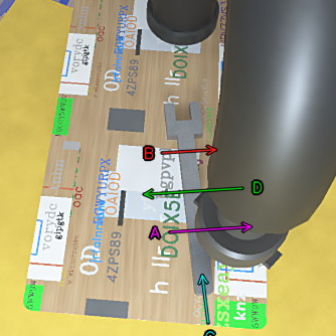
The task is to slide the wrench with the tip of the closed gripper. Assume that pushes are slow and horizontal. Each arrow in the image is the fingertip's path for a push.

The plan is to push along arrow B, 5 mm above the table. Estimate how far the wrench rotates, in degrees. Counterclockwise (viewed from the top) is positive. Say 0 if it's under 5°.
-23

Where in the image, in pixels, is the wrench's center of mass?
[190, 183]

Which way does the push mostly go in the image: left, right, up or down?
right

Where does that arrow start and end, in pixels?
From [161, 152] to [215, 149]
